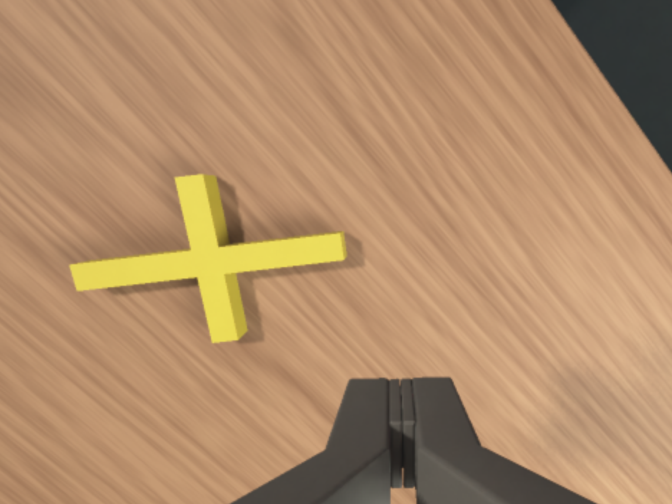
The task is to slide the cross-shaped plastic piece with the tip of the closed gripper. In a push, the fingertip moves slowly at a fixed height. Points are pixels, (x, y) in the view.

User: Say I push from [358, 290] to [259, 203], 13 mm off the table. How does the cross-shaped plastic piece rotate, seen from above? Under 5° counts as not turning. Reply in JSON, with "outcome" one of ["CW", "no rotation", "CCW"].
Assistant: {"outcome": "CCW"}
